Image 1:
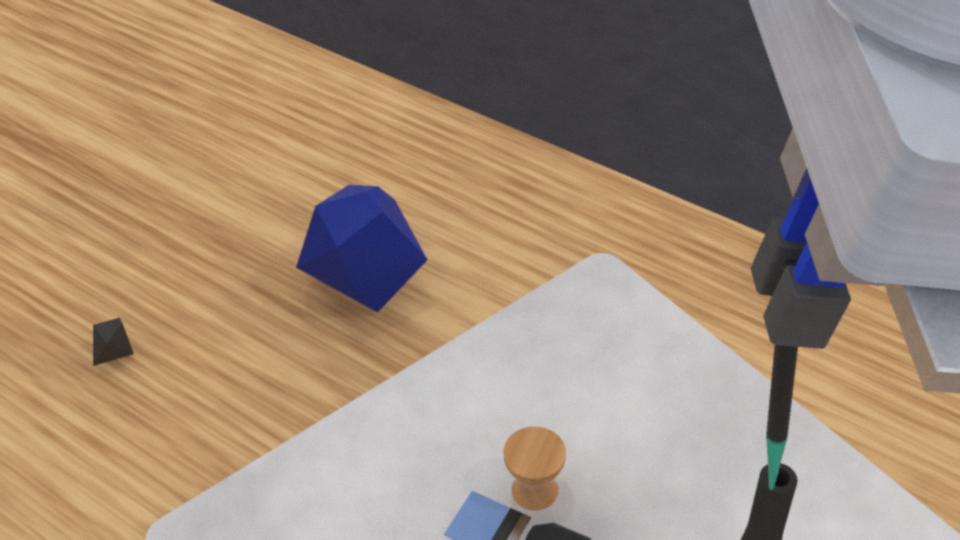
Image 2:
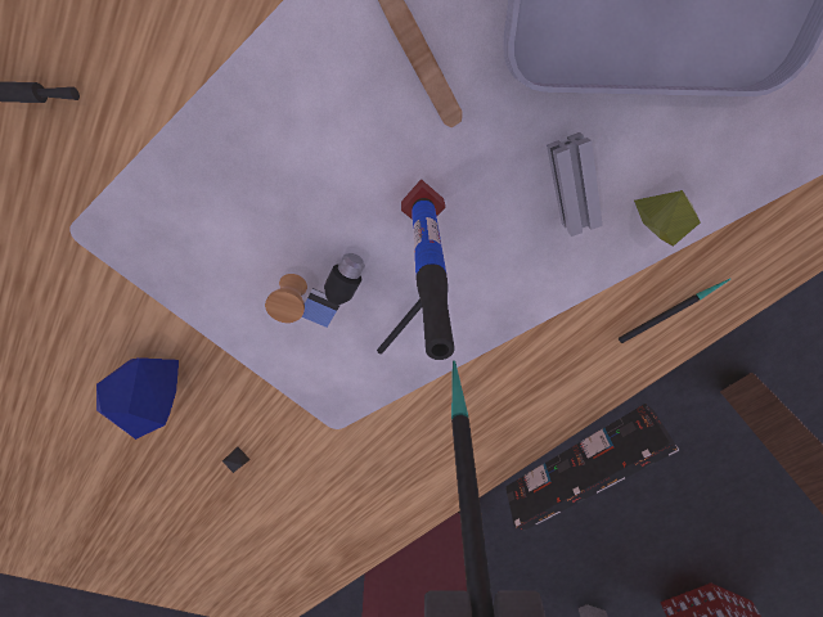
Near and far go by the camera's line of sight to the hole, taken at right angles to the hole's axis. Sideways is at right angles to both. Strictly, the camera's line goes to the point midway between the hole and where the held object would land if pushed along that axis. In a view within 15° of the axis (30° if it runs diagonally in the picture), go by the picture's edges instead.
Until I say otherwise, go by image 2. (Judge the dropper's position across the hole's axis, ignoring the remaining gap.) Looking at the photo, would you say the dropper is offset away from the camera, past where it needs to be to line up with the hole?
Yes
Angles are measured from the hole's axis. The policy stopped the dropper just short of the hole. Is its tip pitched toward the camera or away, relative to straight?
Its tip is pitched toward the camera.
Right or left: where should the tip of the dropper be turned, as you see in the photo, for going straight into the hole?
left
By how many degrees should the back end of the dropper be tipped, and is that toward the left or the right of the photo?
1.8°, toward the right.
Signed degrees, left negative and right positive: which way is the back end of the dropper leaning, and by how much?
-1.8°
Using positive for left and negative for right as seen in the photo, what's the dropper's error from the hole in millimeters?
-4.5 mm
